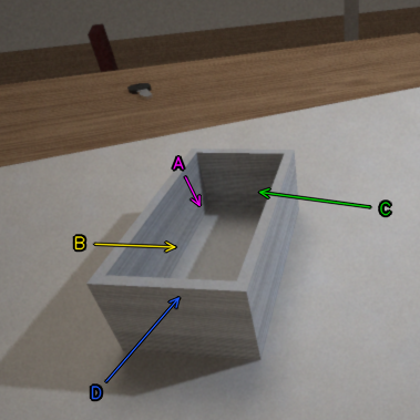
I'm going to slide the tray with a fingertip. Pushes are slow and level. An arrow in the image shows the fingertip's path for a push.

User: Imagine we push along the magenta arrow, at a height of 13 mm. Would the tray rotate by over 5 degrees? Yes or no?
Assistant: Yes
